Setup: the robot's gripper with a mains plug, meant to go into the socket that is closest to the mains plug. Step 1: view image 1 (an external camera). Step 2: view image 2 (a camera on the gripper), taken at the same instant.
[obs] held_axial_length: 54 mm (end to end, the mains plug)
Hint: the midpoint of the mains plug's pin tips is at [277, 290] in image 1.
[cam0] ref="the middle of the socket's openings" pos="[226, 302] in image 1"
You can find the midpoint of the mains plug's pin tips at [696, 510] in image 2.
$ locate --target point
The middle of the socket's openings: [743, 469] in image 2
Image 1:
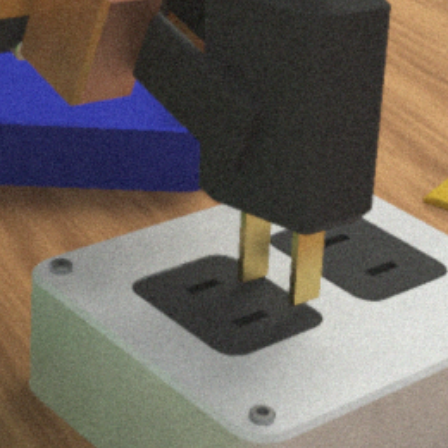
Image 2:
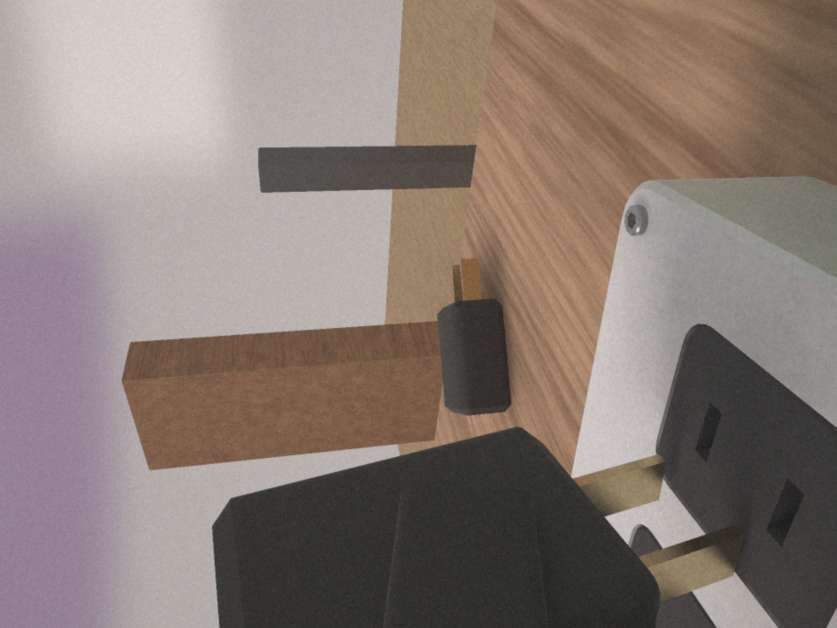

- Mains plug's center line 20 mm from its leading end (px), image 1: [284, 182]
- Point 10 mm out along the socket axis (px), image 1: [231, 252]
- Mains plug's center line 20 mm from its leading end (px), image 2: [546, 558]
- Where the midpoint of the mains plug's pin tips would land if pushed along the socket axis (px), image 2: [704, 509]
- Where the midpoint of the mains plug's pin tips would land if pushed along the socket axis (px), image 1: [276, 296]

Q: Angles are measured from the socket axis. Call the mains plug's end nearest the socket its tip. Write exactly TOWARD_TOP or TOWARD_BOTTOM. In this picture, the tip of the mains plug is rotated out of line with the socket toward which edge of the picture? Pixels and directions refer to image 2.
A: TOWARD_TOP

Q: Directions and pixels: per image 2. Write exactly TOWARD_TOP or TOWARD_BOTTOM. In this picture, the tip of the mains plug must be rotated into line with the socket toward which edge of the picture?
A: TOWARD_BOTTOM

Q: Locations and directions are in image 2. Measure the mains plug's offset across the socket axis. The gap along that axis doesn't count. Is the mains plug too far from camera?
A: Yes

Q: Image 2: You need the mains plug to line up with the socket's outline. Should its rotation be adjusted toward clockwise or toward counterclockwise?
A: It should be adjusted toward clockwise.

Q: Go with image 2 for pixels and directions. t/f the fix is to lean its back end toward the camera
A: false

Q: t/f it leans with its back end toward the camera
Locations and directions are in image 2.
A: true

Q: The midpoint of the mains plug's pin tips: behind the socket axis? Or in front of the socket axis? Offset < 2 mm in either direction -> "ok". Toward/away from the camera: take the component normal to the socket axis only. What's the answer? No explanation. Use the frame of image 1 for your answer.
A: Behind

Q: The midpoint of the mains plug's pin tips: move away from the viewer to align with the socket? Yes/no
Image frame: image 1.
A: No
